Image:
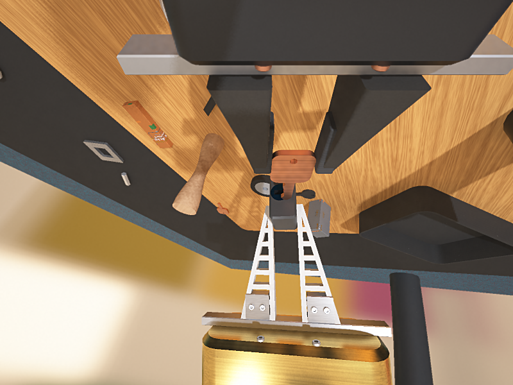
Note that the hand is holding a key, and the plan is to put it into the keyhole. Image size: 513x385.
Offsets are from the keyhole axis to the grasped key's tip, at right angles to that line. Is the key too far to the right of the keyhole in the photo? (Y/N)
Y
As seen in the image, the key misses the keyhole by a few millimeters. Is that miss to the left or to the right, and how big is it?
To the right, 3.1 mm
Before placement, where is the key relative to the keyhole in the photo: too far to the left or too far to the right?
It's too far to the right.
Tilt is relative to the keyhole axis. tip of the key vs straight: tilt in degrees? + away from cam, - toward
-5°
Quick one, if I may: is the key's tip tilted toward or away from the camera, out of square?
Toward
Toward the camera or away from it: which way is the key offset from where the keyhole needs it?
Toward
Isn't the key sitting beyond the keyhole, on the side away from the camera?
No
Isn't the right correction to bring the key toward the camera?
No
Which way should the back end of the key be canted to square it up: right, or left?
It should be canted left.
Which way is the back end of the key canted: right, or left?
It's canted right.
